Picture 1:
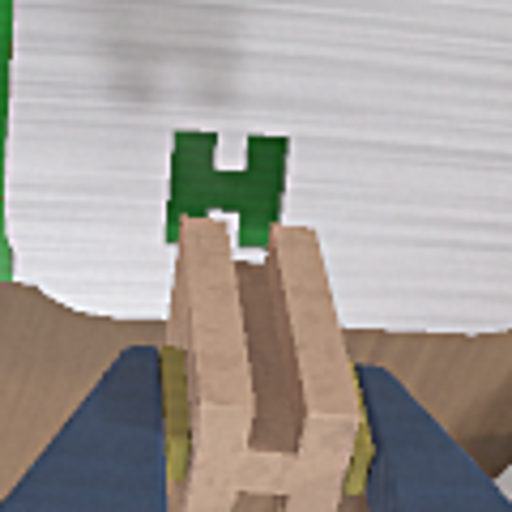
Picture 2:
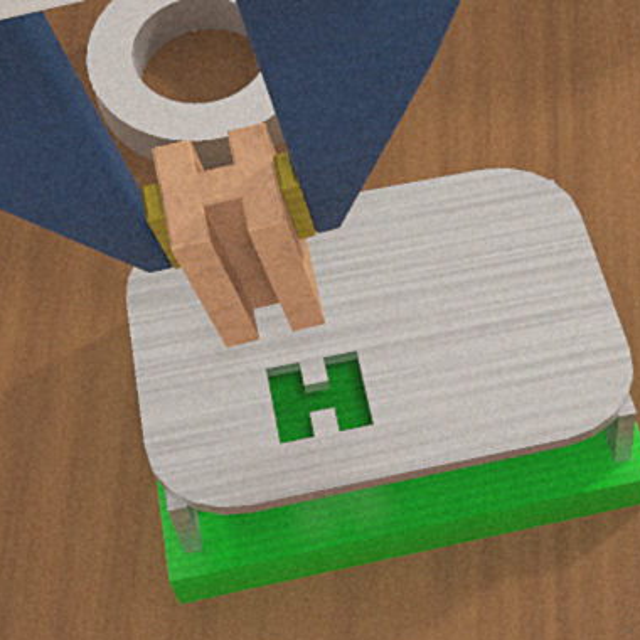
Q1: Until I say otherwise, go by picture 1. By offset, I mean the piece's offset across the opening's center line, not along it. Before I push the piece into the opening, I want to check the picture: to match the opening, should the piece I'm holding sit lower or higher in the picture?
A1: higher
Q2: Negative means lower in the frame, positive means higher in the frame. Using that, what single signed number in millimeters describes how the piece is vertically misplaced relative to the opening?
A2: -2 mm
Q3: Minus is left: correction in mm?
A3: 5 mm
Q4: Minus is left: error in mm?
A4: -5 mm
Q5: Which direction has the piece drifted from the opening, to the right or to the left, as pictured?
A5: It has drifted to the left.
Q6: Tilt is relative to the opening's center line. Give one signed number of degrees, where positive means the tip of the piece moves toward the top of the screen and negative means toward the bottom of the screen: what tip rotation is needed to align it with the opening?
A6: -15
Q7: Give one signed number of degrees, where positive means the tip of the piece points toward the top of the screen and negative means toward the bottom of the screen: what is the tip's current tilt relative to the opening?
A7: 15
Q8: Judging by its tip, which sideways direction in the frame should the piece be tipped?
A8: Left
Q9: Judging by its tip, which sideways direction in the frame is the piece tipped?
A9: Right
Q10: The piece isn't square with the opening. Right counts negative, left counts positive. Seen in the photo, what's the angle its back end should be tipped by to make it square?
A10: -5°
